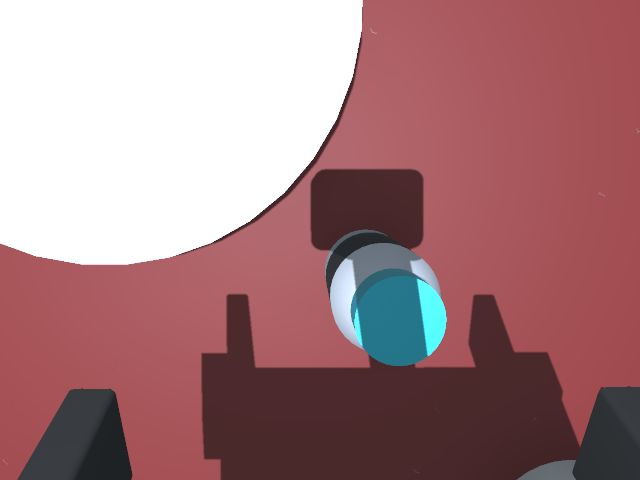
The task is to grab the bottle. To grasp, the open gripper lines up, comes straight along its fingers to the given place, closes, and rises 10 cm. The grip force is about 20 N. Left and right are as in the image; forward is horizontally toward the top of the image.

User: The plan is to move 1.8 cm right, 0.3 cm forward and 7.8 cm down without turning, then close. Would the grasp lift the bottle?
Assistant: Yes.

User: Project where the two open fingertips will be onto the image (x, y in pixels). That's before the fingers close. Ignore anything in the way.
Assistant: (257, 314) and (513, 314)

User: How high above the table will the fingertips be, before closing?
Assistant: 7.2 cm

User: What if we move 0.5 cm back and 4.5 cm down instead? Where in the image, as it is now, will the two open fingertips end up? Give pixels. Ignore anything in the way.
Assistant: (182, 370) and (497, 370)

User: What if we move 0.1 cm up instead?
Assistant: (126, 430) and (582, 428)

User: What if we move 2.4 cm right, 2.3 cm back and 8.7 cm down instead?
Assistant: (277, 376) and (518, 375)

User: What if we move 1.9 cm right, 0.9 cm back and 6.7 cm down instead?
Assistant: (257, 357) and (528, 357)
